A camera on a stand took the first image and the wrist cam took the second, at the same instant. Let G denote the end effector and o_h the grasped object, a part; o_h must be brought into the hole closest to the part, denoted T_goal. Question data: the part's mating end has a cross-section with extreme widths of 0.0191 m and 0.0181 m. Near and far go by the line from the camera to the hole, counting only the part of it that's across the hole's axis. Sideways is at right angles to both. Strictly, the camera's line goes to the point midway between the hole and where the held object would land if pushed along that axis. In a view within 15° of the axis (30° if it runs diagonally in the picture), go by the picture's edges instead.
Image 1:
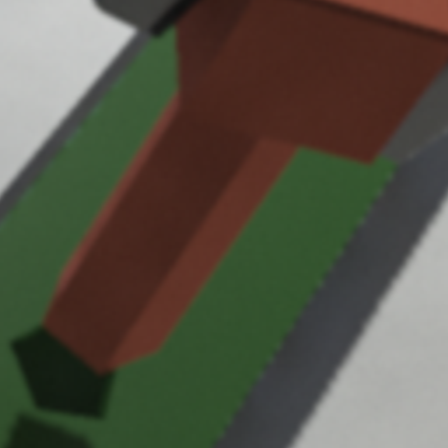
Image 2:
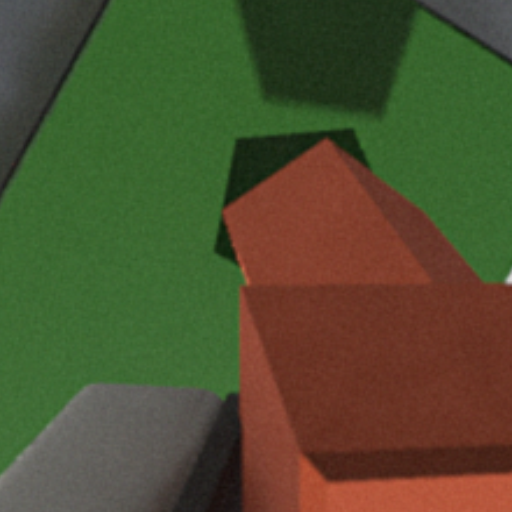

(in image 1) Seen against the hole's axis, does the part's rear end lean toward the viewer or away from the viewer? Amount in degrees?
1° away

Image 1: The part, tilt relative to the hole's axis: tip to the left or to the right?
right

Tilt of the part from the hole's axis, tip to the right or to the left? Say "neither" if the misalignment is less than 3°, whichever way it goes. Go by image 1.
right

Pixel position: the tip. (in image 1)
[99, 320]

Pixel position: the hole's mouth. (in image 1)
[66, 368]

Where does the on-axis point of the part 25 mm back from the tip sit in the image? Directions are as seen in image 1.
[164, 222]

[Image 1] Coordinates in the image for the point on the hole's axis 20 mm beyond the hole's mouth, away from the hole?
[124, 305]

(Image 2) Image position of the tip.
[324, 242]

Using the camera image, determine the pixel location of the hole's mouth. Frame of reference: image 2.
[304, 212]

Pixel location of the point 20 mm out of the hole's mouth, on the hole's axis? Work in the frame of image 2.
[318, 249]

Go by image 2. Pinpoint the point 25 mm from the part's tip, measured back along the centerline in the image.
[370, 322]

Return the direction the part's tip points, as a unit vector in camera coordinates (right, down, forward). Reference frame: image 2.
[-0.31, -0.35, 0.88]

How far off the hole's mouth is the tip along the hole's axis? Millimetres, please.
13.7 mm

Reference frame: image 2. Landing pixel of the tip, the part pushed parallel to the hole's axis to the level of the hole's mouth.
[314, 218]

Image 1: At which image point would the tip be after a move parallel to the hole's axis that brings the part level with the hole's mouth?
[60, 364]
